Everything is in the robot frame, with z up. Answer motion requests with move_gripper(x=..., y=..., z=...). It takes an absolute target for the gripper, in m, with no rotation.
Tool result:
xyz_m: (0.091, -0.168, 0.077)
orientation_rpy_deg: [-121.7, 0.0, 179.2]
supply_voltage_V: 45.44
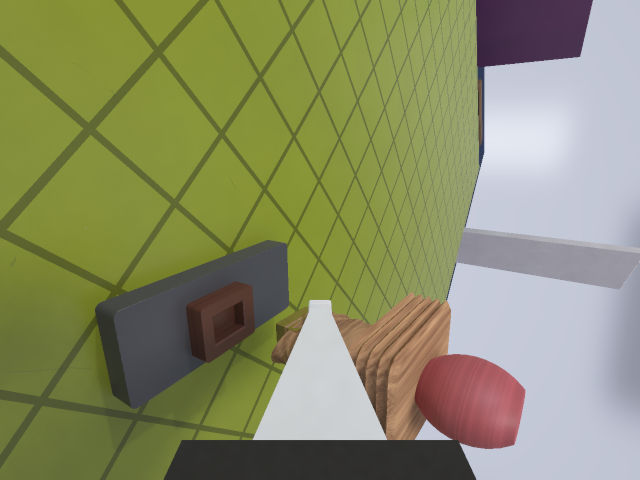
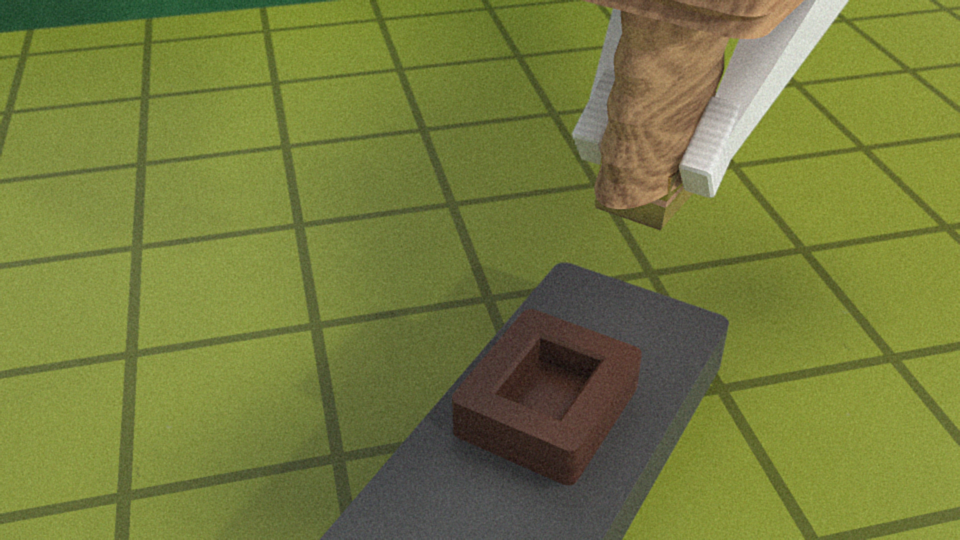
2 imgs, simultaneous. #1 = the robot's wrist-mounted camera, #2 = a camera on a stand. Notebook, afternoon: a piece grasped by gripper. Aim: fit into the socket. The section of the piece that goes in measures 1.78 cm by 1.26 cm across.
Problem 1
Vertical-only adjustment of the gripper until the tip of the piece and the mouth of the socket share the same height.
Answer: move_gripper(x=0.091, y=-0.168, z=0.034)
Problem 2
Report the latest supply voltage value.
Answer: 45.44 V
